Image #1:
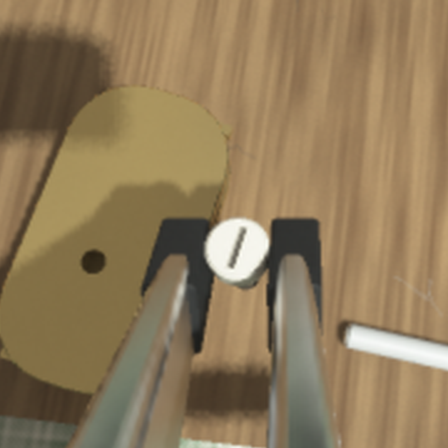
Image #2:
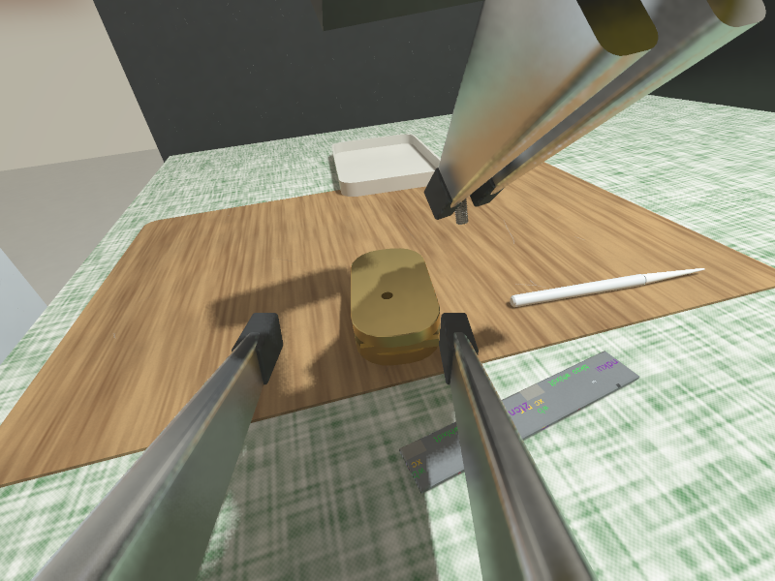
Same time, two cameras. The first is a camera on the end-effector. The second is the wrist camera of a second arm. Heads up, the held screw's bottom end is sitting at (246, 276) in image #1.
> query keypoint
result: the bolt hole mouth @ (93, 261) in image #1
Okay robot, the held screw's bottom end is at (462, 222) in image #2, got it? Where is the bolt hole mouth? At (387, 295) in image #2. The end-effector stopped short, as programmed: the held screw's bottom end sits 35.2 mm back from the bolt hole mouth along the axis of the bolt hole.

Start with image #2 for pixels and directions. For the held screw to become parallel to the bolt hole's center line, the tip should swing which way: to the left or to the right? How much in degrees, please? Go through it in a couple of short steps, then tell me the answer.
Tip at (462, 222)
10 mm back along its center line: (460, 202)
If it were straight, that would be at (462, 202)
The difference has a component of 2.4 px to the left
At about 2.19 px/mm, that's 2.4 / 2.19 = 1.1 mm
Its tail end leans asin(1.1 / 10) = 6° that way, so its tip points to the right
Answer: left, 6 degrees

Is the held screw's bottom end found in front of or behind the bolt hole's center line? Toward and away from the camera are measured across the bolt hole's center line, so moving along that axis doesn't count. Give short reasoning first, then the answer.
Image #2: tip at (462, 222), bolt hole at (387, 295)
Image #1: tip at (246, 276), bolt hole at (93, 261)
Let g be the gap along the axis, d the offset away from image #2's camera, and s the offset to the right in image #2
s ≈ 38.5 mm
In image #2 it looks 31.0 mm out along the axis: 0.8 g + 0.59 d - 0.08 s = 31.0
In image #1 it looks -13.9 mm across the axis (down is positive): -0.99 d - 0.11 s = -13.9
Solving: g = 35.4 mm, d = 9.8 mm
Answer: behind

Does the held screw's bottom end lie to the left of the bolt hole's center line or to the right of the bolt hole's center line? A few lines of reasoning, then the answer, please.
Tip at (462, 222), bolt hole at (387, 295)
Gap along the axis ≈ 35.2 mm
Pushed straight in, it lands at (459, 282)
Its miss has a component of 73.1 px to the right
Scale that way ≈ 1.9 px/mm
Offset = 73.1 / 1.9 = 38.5 mm
Answer: right
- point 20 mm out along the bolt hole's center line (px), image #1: (74, 249)
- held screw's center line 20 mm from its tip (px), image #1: (238, 251)
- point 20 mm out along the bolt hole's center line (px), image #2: (383, 263)
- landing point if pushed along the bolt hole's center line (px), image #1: (246, 292)

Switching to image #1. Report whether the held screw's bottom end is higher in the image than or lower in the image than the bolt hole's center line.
lower
